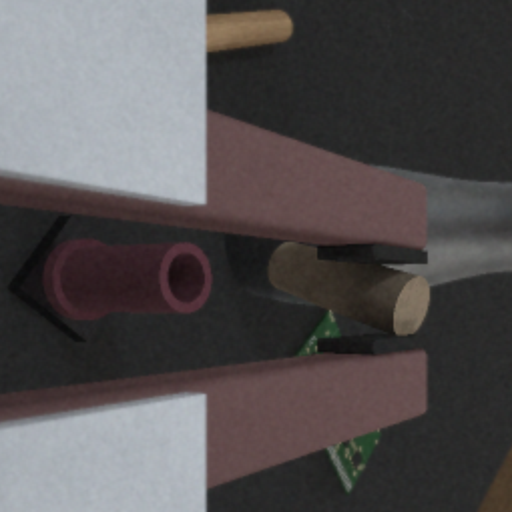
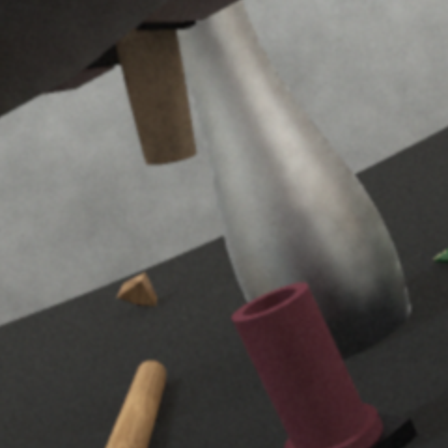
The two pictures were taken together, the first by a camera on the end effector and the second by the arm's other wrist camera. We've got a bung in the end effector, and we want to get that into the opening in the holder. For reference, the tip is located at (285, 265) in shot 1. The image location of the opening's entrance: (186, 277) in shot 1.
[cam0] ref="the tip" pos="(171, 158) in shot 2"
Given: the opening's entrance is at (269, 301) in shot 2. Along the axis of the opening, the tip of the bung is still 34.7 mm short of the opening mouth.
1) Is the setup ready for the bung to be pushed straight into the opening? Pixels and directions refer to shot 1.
Not yet. Swing the bung's tail end 15.7° toward the top of the picture and 4.6° to the far side, pivoting on its tip. Move the bung 2.3 mm toward the bottom of the picture and 8.9 mm to the far side. Then slide it straight in.

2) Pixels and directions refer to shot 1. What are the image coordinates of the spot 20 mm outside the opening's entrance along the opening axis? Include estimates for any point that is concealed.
(255, 276)

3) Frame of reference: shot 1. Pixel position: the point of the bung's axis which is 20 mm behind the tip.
(364, 291)

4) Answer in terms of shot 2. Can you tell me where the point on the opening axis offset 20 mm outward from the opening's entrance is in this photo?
(228, 213)

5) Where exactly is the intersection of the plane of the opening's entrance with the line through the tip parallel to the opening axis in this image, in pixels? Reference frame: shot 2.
(246, 321)

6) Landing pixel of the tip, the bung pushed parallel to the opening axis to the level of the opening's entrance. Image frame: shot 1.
(157, 268)

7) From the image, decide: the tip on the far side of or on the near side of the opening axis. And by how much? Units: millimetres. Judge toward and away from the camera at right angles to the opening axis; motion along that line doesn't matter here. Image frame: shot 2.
7.2 mm to the near side

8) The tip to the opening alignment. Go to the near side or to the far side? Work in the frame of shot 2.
Far side
